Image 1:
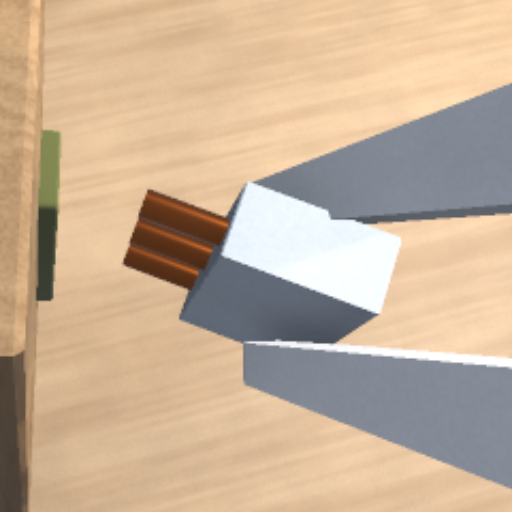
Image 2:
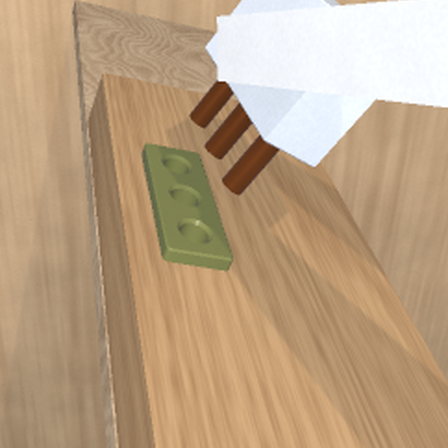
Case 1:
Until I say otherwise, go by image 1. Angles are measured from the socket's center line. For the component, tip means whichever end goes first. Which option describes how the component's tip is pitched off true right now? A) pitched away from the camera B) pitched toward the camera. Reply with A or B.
A

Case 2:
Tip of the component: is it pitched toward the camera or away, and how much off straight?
Away, 7°

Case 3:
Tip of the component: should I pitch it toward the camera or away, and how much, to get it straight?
Toward, 7°

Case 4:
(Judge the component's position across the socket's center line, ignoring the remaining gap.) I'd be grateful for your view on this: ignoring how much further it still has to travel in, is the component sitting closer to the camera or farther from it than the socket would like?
closer

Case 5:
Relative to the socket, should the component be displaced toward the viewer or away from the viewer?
Away from the viewer

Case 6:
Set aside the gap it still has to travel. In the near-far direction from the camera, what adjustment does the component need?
Move it farther from the camera.

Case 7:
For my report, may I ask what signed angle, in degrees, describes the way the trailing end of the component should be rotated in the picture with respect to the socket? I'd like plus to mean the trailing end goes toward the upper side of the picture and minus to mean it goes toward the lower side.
+18°
